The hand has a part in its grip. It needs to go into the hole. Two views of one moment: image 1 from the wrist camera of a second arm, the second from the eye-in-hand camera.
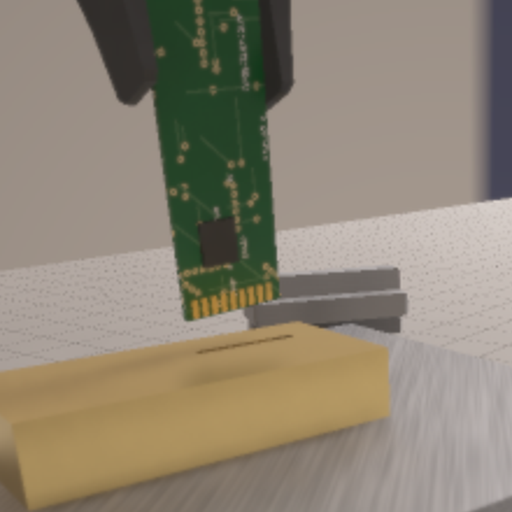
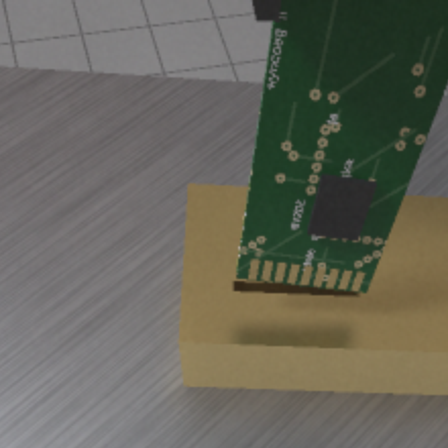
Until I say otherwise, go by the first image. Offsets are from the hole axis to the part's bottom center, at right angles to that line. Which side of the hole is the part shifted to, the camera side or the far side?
The far side, 3.4 mm.

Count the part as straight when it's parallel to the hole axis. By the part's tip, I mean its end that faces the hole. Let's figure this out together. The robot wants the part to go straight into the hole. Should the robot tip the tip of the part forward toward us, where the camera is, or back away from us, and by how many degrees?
Forward toward us, 11.3 degrees.

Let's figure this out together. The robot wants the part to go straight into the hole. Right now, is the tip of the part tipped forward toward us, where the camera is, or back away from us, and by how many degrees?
Back away from us, 11.3 degrees.

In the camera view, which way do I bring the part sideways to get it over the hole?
To the right
